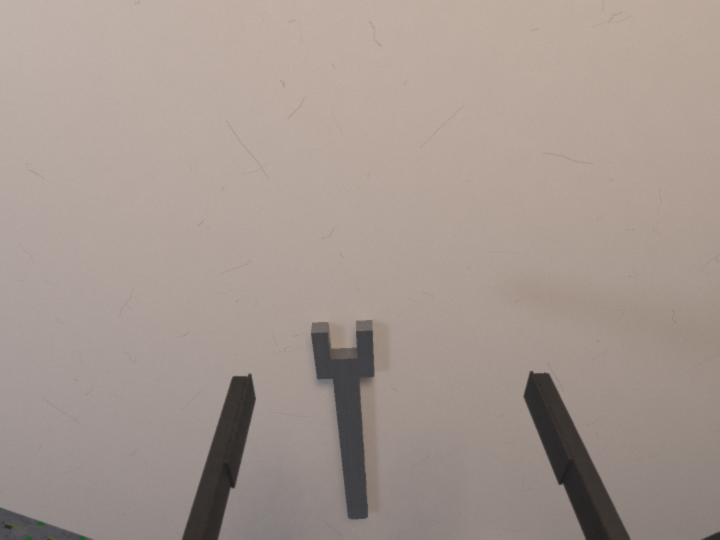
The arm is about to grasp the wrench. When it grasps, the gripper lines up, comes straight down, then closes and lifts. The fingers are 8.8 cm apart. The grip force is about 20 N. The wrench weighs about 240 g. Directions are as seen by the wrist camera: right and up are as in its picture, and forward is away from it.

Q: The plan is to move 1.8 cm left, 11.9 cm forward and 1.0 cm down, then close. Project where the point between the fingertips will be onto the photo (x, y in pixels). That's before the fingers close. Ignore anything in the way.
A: [345, 350]

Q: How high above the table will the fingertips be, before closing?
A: 0.5 cm

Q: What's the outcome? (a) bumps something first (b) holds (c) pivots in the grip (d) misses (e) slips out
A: b

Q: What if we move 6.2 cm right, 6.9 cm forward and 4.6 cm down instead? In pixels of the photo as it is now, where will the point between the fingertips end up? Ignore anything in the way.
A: [511, 445]

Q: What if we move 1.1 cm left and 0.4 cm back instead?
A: [357, 387]

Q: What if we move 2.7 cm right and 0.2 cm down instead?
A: [473, 391]

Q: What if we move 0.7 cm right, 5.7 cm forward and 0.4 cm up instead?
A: [398, 344]
